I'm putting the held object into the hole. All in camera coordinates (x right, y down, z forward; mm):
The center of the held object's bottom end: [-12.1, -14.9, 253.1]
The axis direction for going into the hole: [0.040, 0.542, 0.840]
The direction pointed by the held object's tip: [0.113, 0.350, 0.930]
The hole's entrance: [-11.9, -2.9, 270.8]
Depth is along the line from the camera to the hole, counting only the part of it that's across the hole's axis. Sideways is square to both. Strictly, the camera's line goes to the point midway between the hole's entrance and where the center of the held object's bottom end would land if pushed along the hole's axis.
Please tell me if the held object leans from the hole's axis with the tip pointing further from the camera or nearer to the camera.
further
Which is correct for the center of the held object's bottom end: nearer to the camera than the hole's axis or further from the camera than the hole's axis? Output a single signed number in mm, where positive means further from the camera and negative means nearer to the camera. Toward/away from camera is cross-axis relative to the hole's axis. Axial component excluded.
0.4
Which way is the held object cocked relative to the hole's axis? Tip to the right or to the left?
right
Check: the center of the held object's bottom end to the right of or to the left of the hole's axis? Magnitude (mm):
right, 0.7 mm
